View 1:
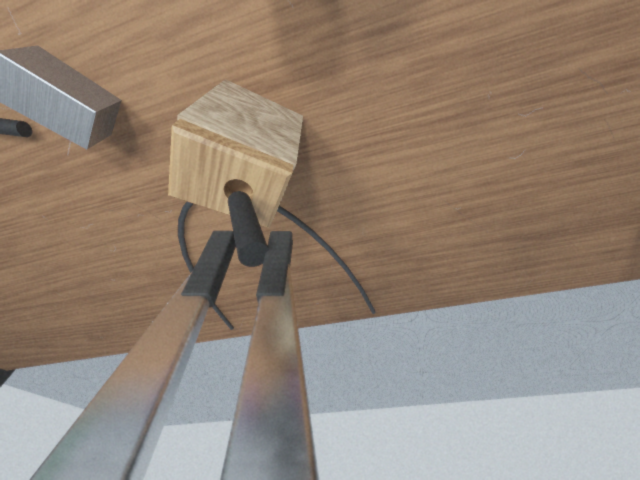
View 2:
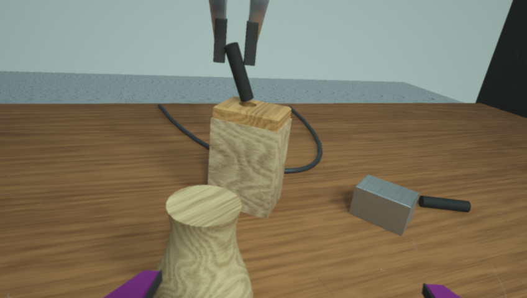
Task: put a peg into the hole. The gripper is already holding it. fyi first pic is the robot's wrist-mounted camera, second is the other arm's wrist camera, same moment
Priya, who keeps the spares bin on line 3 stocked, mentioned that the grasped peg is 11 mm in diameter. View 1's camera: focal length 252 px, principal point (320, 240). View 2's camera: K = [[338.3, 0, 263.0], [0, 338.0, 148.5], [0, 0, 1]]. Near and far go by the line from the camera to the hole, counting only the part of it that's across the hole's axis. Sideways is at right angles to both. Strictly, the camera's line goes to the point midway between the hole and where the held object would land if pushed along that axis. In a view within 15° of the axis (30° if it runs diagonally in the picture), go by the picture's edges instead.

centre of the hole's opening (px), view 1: (238, 192)
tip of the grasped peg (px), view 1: (239, 201)
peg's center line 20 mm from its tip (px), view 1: (244, 221)
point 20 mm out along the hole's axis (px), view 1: (228, 216)
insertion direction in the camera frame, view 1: [-0.01, -0.68, 0.74]
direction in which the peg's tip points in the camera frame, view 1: [-0.36, -0.54, 0.76]
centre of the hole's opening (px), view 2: (247, 104)
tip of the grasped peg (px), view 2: (247, 98)
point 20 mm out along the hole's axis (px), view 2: (249, 79)
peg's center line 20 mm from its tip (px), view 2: (240, 75)
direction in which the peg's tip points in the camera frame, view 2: [0.25, 0.82, 0.51]
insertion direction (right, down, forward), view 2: [-0.10, 0.91, 0.40]
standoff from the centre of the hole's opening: 3.8 mm
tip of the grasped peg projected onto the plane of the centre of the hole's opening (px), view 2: (246, 103)
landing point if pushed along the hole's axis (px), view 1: (241, 197)
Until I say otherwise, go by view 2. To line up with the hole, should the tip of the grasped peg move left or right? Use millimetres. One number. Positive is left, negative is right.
-0.8
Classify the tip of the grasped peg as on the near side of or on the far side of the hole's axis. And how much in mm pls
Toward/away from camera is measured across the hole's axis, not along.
2.9 mm to the far side
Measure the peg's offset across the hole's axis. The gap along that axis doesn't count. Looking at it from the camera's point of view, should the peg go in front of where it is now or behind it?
front
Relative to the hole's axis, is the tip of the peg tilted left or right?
right
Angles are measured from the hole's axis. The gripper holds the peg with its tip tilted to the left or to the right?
The tip is tilted to the right.
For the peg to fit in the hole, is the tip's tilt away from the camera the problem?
Yes
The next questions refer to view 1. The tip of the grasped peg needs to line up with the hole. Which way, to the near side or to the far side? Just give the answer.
near side
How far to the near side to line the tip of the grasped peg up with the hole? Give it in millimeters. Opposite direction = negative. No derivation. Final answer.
2.3
